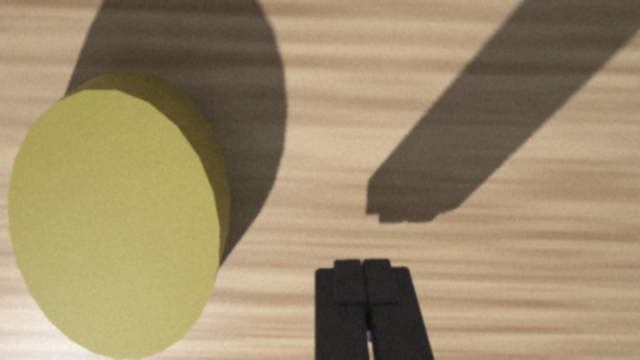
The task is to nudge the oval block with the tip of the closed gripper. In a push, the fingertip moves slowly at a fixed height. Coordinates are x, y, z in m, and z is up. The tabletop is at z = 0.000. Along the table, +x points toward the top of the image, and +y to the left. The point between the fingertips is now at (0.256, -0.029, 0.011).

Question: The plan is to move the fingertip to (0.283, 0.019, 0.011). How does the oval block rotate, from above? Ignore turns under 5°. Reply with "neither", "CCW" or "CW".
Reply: CCW

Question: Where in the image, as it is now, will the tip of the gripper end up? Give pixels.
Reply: (158, 190)

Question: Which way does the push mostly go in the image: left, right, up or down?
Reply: left

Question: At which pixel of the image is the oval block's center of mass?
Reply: (127, 228)

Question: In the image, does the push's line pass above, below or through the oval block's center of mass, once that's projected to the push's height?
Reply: Above it

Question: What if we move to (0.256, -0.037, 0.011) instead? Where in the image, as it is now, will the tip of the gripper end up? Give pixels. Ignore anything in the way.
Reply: (392, 278)

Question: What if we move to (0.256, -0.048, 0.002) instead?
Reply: (427, 257)

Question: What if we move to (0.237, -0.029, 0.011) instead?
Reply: (358, 332)
